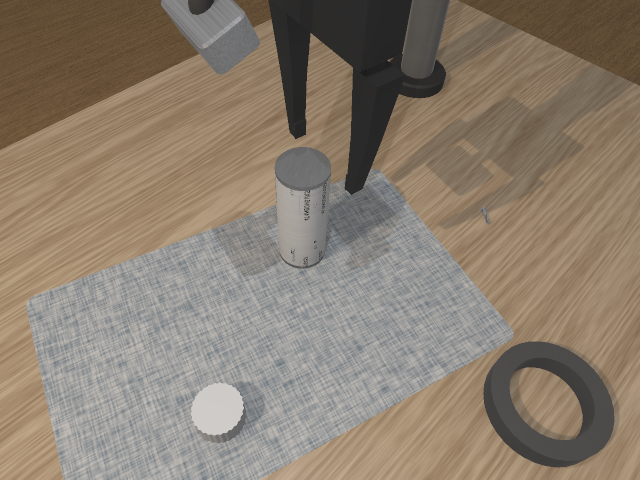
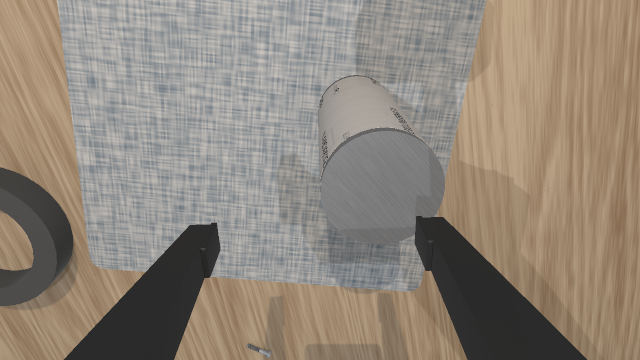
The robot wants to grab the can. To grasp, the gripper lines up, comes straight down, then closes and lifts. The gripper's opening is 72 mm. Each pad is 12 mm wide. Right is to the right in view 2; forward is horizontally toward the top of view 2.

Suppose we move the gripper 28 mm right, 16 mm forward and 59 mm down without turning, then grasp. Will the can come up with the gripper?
Yes.
